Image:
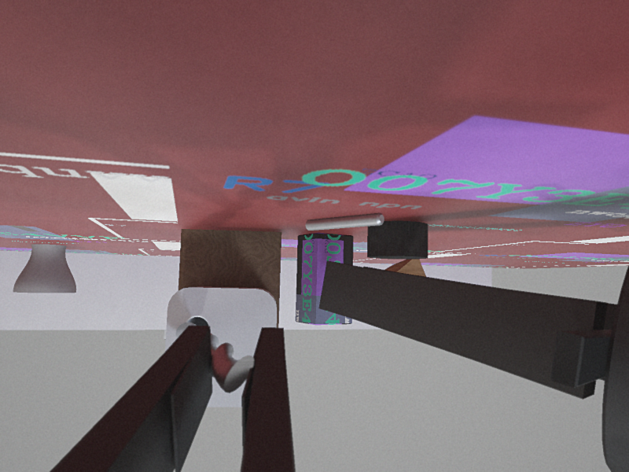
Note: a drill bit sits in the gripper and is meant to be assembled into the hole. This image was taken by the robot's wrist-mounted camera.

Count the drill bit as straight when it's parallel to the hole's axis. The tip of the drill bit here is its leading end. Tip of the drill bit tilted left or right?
Left

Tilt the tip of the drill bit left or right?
Right

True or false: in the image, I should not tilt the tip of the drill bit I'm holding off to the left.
True

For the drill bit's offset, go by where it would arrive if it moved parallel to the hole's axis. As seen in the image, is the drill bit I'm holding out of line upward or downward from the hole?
downward

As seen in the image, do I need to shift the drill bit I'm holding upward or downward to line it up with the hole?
upward

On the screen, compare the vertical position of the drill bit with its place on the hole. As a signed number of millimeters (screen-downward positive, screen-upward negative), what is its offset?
+1.6 mm

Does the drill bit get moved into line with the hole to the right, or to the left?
right
